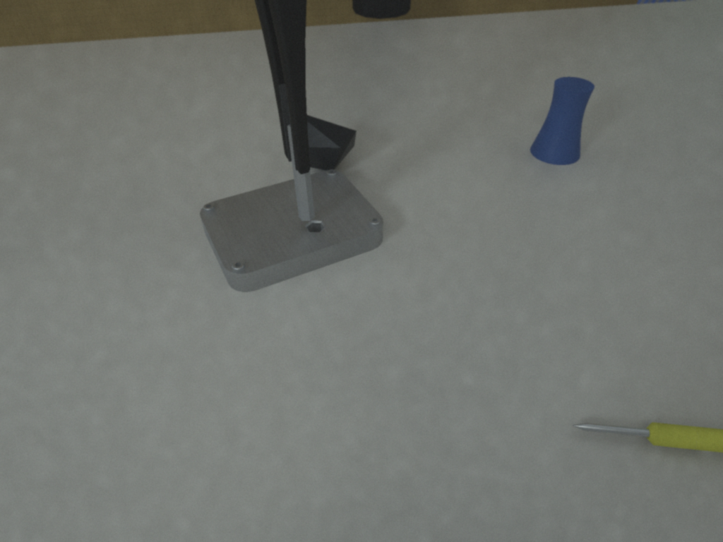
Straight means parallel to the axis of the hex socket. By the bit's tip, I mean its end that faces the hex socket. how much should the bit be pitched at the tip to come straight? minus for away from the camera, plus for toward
-4°
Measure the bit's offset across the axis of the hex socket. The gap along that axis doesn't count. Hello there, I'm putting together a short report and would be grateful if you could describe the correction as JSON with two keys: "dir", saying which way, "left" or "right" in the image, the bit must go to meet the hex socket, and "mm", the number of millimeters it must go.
{"dir": "right", "mm": 3.5}
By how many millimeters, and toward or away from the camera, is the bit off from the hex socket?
2.6 mm away from the camera.
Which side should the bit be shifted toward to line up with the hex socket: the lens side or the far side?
the lens side
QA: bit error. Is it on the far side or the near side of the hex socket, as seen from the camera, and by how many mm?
Far side, 2.6 mm
